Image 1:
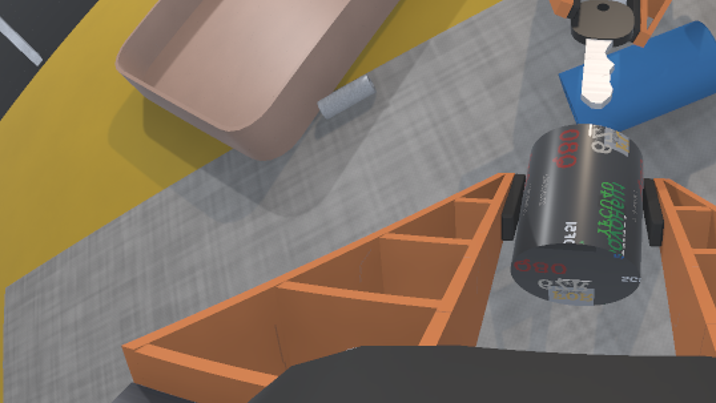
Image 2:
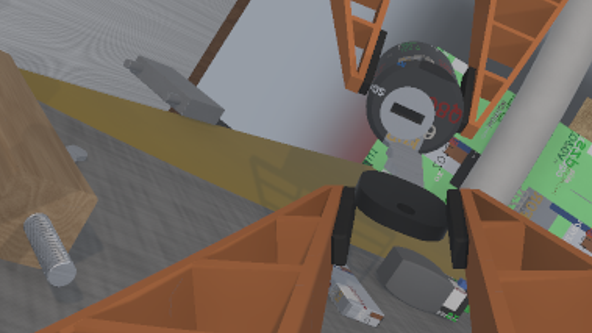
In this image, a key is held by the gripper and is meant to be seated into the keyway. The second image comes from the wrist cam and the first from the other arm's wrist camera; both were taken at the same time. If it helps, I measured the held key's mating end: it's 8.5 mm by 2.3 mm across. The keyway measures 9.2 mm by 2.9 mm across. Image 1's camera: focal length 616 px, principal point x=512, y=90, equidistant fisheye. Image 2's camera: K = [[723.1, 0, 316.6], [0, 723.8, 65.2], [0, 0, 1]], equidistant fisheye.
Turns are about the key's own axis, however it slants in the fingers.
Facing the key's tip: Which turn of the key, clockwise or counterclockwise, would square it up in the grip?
Clockwise
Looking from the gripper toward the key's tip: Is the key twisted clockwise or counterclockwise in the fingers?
Clockwise
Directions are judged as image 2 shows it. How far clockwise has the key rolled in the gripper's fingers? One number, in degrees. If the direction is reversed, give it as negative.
22
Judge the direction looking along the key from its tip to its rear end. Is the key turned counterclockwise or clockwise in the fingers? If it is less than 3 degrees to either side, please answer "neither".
Counterclockwise
